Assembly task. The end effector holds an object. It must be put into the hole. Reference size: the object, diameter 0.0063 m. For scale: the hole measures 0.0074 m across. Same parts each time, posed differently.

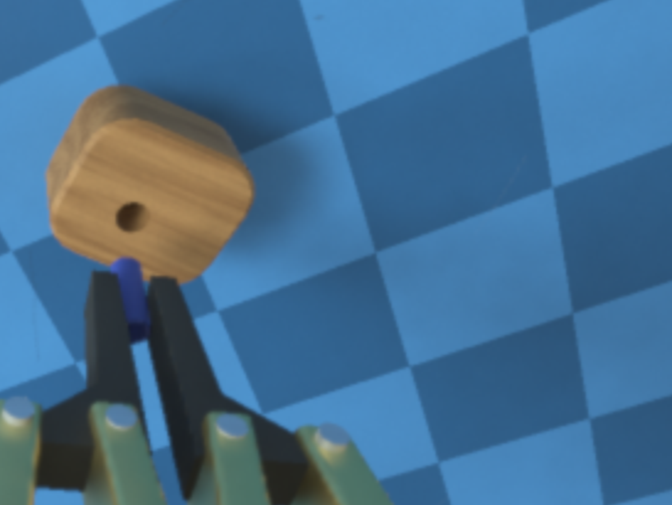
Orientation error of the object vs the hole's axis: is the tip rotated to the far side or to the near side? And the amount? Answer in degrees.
5° to the near side
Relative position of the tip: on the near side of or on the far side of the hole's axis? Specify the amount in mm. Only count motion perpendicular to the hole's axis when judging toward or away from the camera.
4.3 mm to the far side
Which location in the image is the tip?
(125, 269)

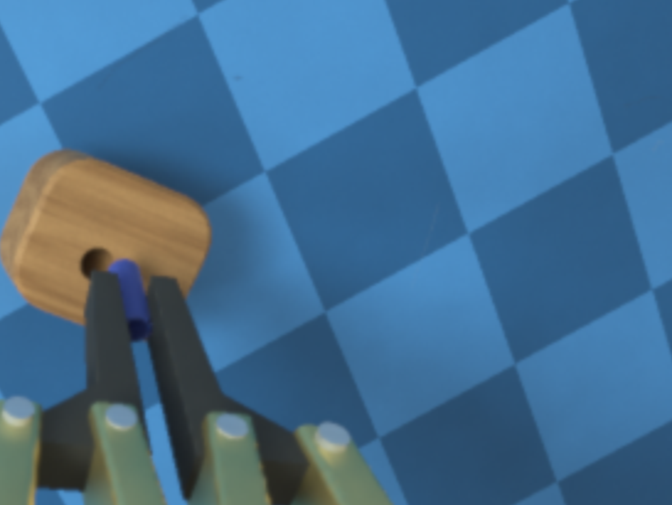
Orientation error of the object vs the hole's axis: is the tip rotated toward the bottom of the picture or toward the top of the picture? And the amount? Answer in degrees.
20° up
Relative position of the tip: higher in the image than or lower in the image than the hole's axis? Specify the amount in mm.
0.7 mm lower
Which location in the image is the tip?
(123, 271)
